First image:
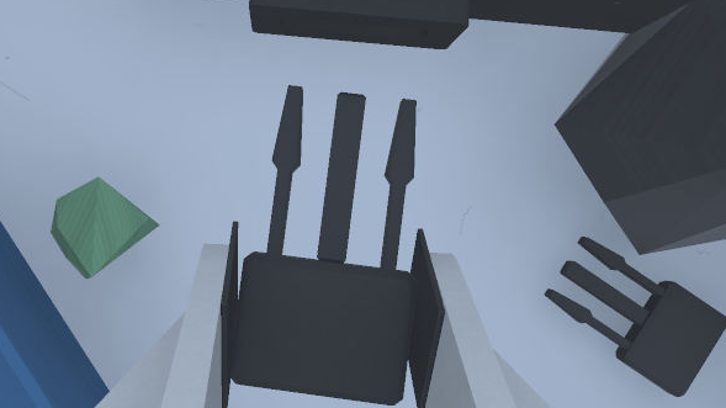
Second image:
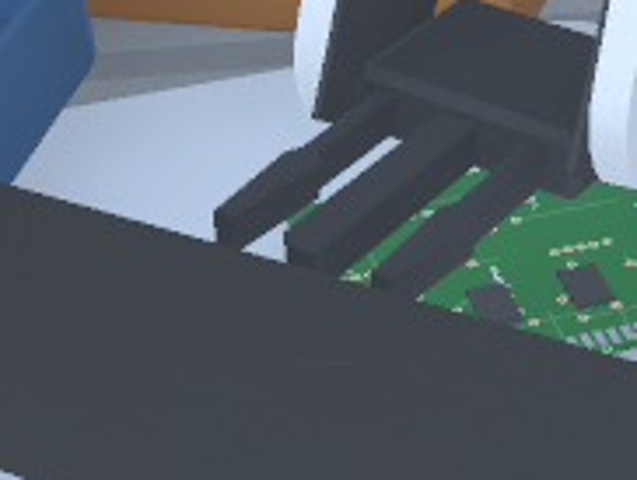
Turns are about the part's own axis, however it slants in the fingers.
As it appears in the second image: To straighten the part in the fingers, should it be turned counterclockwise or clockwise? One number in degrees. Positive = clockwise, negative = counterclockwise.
-4.6

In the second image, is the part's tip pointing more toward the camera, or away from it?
toward
